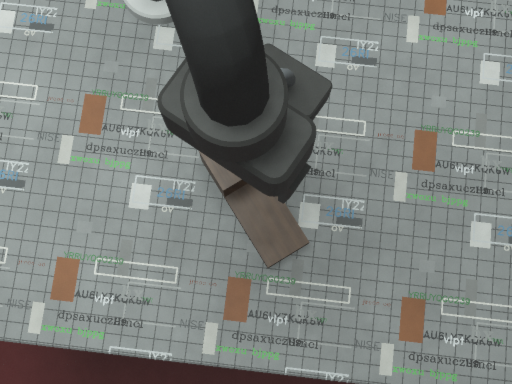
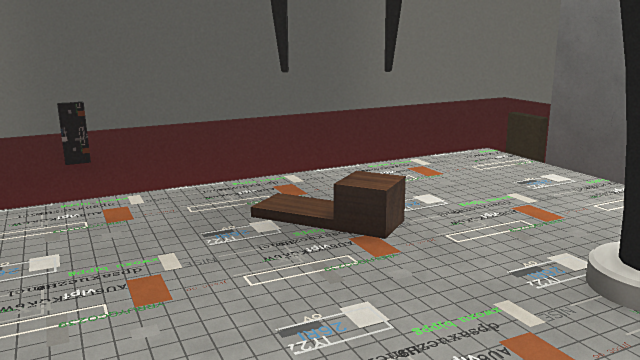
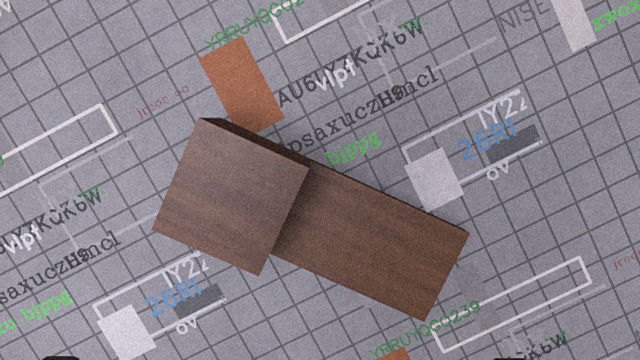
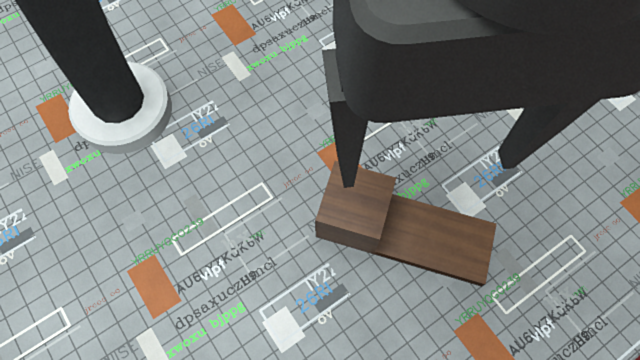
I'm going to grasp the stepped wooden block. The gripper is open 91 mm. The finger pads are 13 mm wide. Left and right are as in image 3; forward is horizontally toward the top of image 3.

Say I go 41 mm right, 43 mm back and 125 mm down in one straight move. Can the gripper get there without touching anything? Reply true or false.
true
